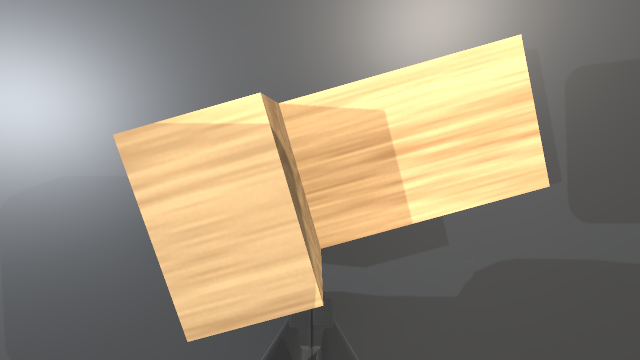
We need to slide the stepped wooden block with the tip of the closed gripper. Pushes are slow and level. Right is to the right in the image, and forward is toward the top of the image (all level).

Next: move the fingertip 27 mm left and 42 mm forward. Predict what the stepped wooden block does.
It slides, and turns clockwise by about 40° (seen from above).

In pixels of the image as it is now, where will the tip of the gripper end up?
(216, 185)

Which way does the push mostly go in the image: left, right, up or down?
up

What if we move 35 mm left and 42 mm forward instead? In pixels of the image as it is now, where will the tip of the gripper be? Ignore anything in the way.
(184, 184)

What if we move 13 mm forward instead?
(310, 283)

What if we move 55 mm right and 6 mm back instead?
(493, 341)
